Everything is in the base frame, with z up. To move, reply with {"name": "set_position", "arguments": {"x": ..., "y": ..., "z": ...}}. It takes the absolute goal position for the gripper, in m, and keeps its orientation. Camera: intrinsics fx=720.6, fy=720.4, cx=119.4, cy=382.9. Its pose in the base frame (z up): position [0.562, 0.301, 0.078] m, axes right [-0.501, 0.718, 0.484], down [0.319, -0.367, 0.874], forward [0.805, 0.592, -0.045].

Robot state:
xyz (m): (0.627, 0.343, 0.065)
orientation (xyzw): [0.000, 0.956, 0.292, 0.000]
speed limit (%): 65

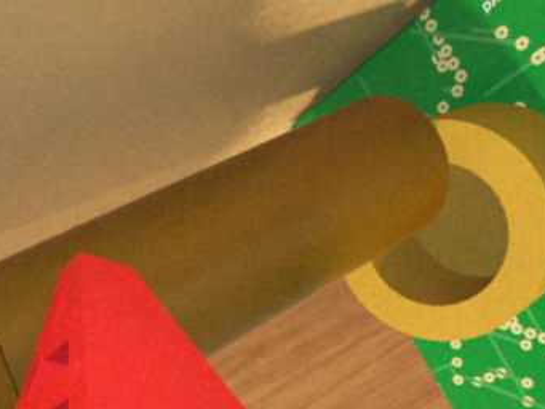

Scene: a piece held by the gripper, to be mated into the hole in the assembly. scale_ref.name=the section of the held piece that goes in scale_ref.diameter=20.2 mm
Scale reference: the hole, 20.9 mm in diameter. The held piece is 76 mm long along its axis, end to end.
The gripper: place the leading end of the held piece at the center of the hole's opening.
{"name": "set_position", "arguments": {"x": 0.628, "y": 0.347, "z": 0.076}}
